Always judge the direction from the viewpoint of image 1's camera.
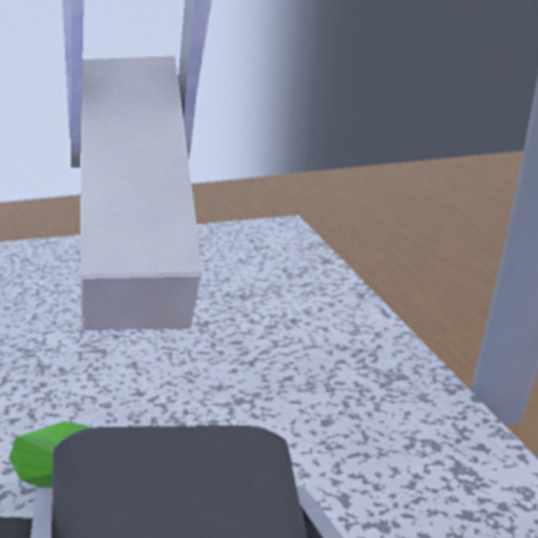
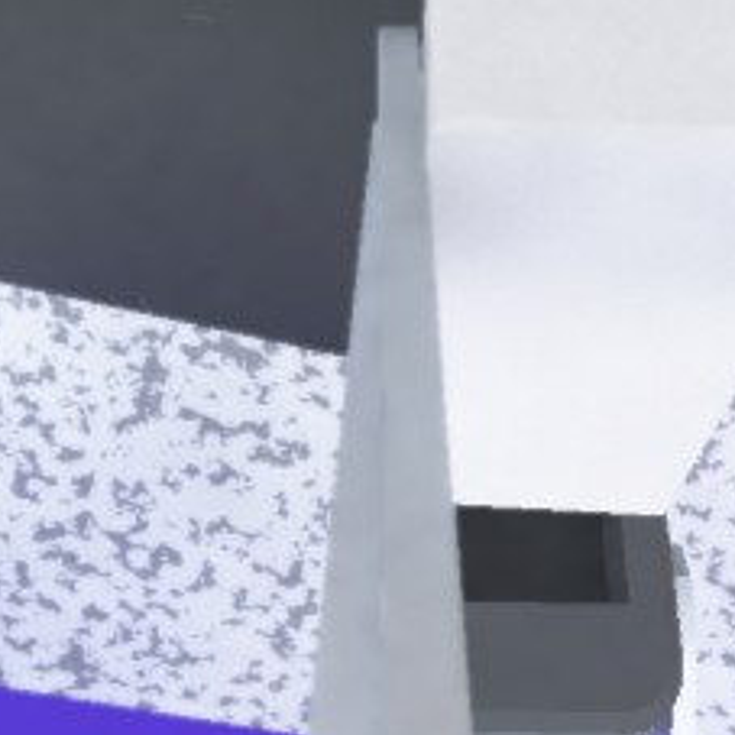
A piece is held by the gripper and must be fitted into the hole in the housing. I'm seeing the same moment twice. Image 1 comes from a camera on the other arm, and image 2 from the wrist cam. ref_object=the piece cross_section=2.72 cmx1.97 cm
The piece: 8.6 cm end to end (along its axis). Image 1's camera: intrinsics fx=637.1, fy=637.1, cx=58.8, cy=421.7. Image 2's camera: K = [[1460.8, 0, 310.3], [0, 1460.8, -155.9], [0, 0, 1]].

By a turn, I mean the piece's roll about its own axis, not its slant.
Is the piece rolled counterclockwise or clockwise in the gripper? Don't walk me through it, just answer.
Counterclockwise
